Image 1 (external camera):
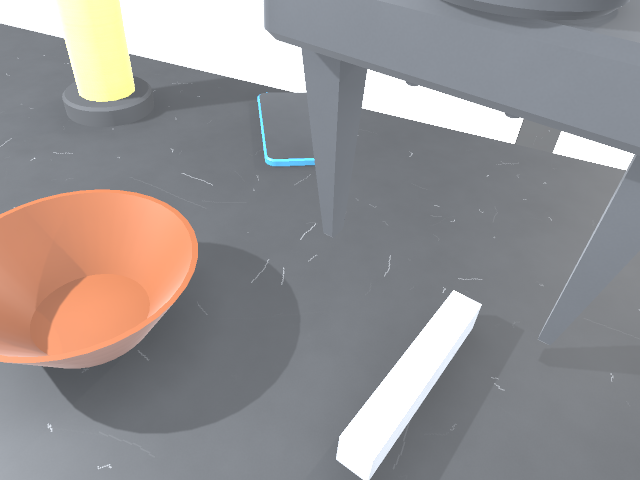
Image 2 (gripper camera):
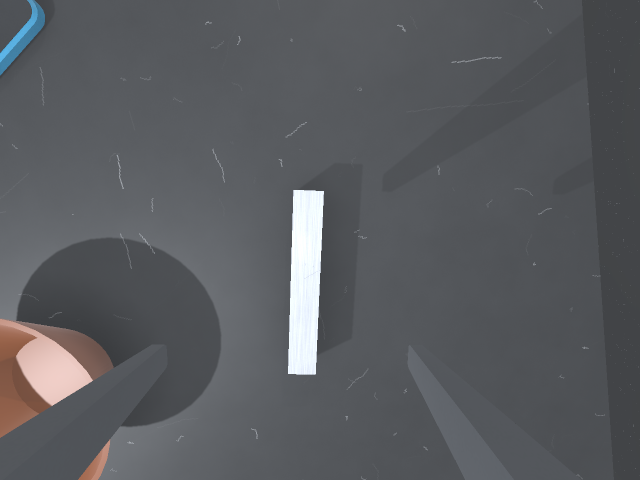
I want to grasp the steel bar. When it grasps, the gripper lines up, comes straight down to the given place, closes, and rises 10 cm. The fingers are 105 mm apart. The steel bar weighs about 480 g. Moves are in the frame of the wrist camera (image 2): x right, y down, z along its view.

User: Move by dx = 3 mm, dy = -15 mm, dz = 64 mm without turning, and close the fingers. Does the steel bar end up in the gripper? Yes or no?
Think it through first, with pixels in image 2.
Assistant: Open fingertips: (225, 292) and (382, 293)
Their height above the table: 29 mm
Way in: clear.
Between the pads: nothing. They close 5 mm short of it.
Answer: No

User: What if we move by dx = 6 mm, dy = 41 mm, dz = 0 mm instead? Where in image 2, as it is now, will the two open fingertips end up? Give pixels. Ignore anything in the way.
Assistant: (180, 450) and (421, 448)

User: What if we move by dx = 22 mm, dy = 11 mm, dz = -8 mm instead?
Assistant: (211, 389) and (469, 388)

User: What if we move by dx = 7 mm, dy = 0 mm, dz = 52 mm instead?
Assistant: (224, 319) and (392, 320)

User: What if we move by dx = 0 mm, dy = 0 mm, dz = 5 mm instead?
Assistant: (173, 350) and (404, 350)

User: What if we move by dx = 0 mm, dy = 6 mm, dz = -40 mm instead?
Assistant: (90, 433) and (451, 430)
